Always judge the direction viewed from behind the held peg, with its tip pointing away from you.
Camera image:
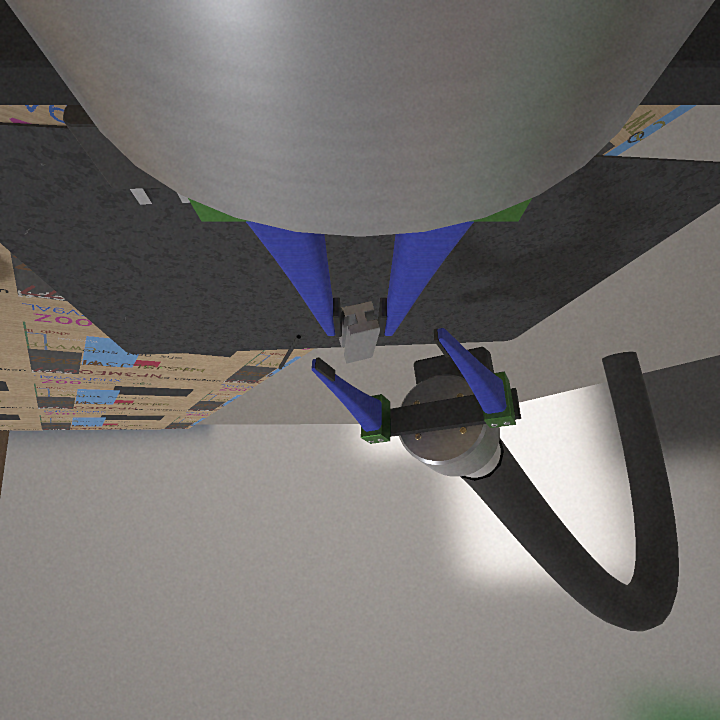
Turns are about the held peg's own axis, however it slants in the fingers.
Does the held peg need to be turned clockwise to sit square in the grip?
Yes
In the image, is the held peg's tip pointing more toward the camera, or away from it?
Away
